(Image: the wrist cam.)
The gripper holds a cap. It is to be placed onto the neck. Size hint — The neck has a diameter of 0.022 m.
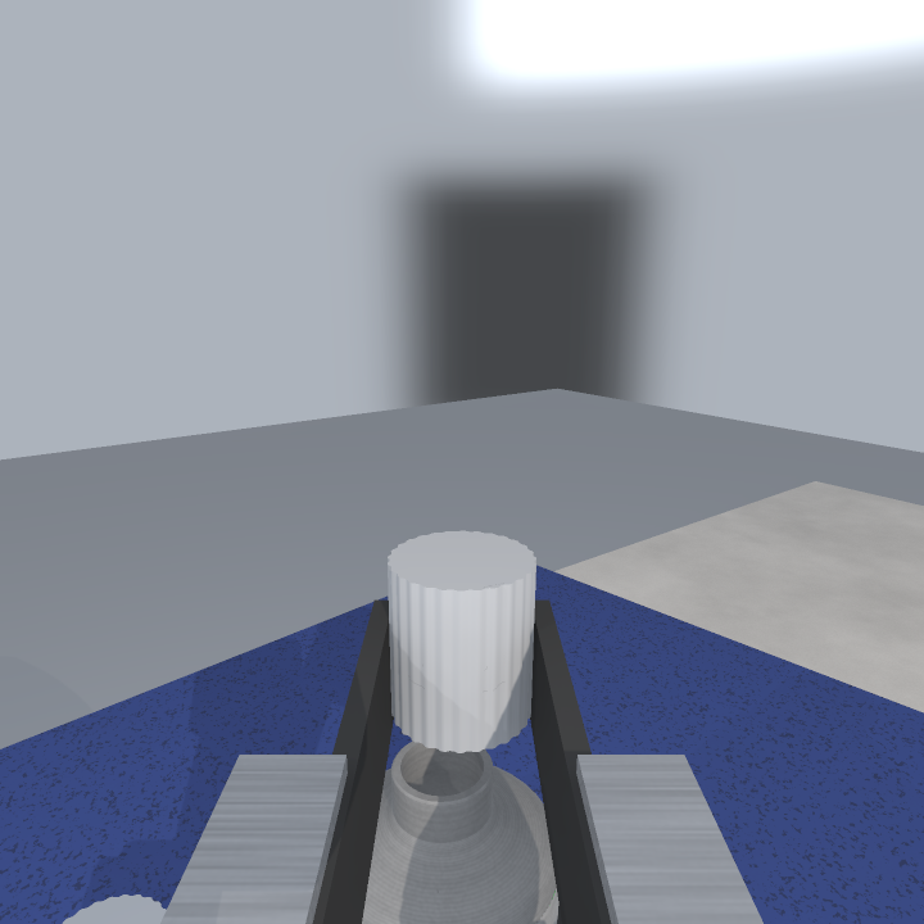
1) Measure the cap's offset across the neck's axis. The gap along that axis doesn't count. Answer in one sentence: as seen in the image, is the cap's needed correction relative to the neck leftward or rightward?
Its needed correction is leftward.
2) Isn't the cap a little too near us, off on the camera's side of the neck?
Yes
